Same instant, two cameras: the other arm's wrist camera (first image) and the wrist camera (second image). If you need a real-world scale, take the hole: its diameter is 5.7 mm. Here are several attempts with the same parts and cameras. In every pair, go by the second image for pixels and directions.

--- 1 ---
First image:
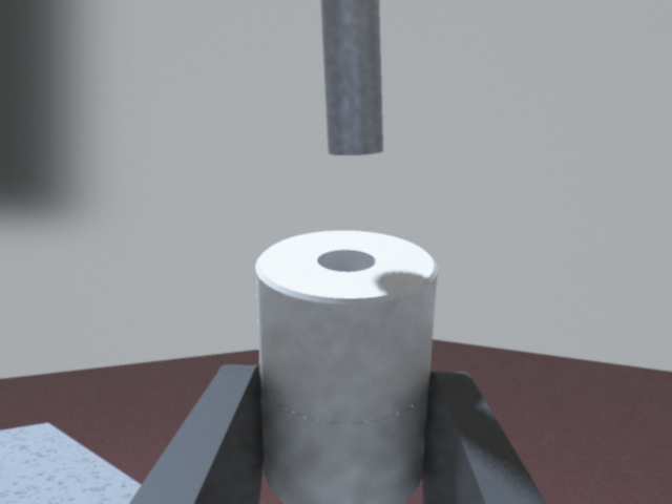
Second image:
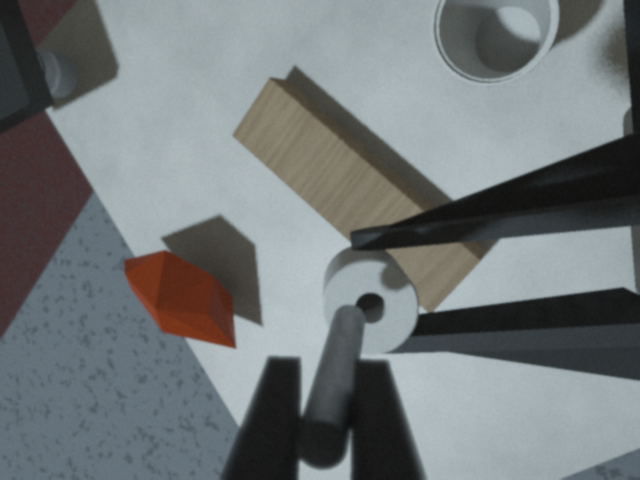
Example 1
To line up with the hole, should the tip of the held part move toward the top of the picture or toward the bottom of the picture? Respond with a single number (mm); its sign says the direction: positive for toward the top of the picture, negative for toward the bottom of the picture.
-0.1
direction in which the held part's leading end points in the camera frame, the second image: [0.11, -0.18, 0.98]

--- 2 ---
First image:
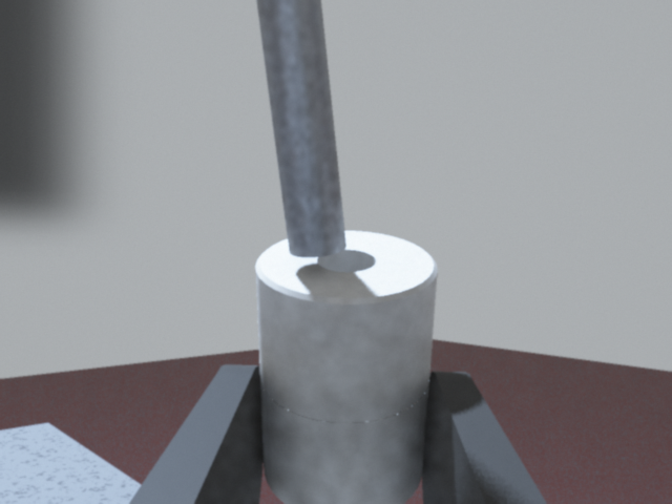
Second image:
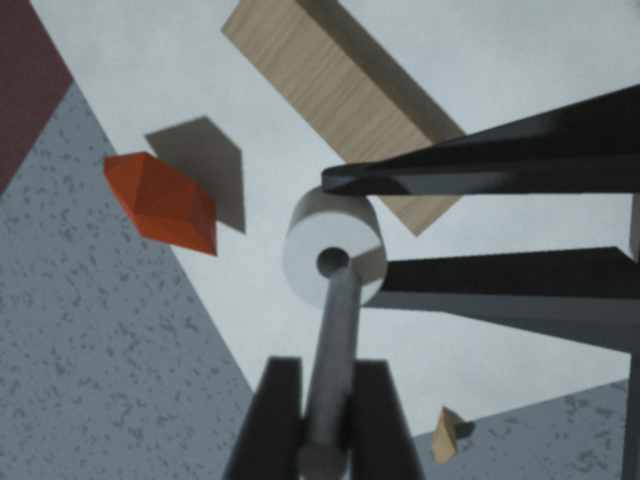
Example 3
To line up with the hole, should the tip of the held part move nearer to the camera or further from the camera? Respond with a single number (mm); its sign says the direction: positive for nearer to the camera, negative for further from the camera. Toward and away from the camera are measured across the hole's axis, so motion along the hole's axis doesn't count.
2.6
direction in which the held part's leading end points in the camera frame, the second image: [0.10, -0.39, 0.92]

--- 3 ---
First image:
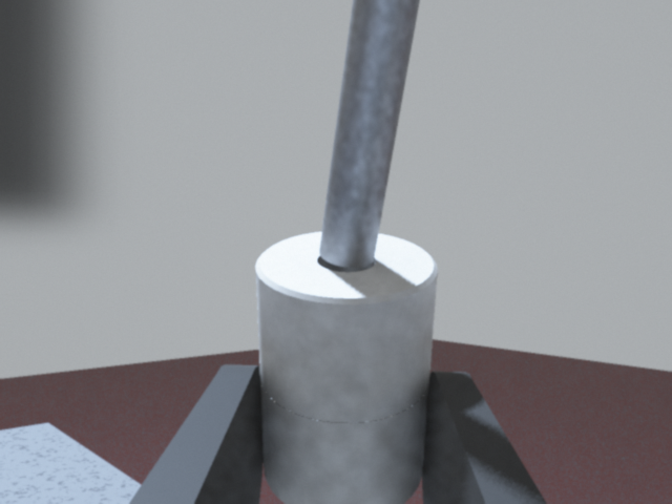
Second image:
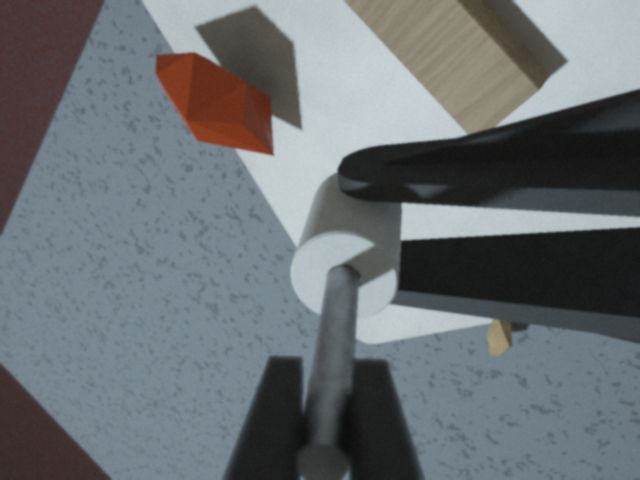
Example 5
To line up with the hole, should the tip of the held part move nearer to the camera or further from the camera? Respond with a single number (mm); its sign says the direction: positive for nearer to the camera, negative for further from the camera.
0.0
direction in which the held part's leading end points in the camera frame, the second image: [0.08, -0.39, 0.92]
